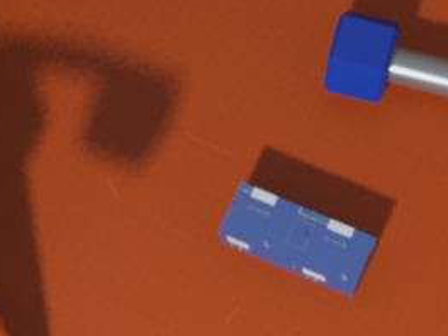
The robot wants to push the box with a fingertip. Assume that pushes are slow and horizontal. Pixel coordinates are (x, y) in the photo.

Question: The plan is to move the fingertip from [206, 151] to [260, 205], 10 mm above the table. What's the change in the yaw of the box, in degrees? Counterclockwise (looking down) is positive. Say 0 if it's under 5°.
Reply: 0
